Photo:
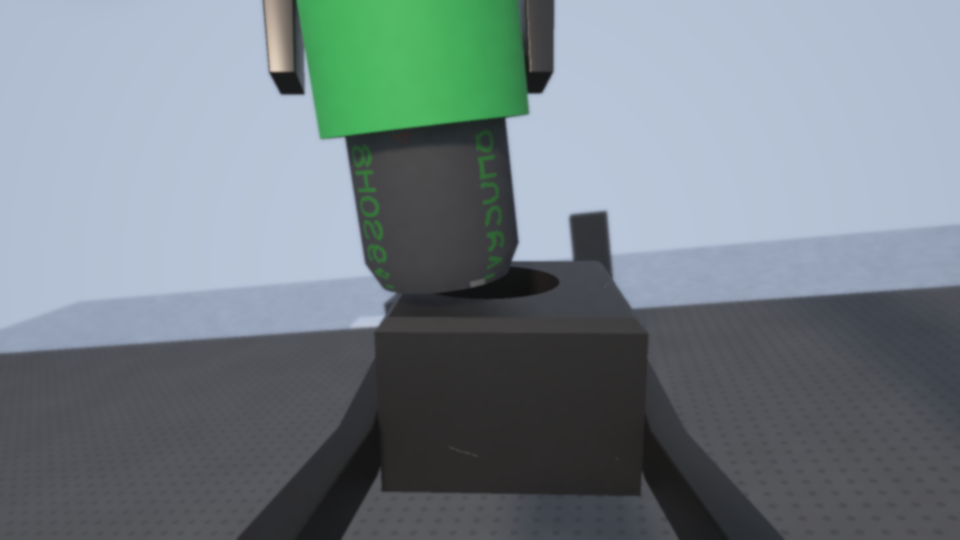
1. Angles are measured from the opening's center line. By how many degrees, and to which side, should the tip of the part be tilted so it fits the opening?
6° to the left

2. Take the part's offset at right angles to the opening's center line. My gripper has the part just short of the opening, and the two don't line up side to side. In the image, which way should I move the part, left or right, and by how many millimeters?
Right, 9.0 mm

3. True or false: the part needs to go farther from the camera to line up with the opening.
True

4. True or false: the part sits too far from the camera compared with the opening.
False

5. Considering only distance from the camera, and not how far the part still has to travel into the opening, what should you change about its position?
Move it farther from the camera
